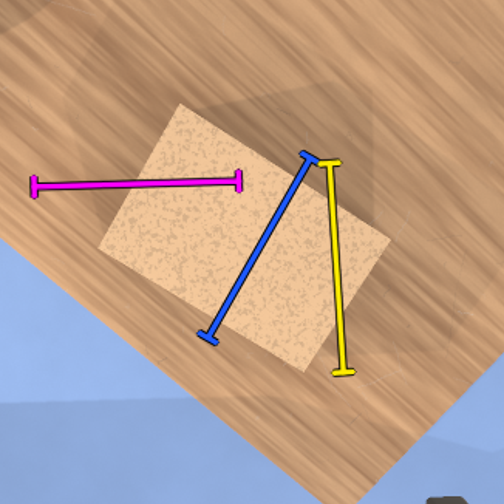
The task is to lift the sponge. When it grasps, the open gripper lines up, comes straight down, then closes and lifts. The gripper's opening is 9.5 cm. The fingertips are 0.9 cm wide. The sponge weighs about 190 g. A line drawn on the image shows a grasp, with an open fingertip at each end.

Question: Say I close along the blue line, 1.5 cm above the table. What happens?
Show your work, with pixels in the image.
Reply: Open fingertips: (207, 337) and (310, 158)
Way in: clear.
The fingers overlap it by 1.6 cm from their tips.
Width at the pads: 7.0 cm
Once gripped, the pads press on it head-on.
Weight: about 190 g
Center of mass: (242, 242), 0.8 cm horizontally from the middle of where it's gripped
The pads can hold that.
Answer: It's held firmly, and lifts cleanly.
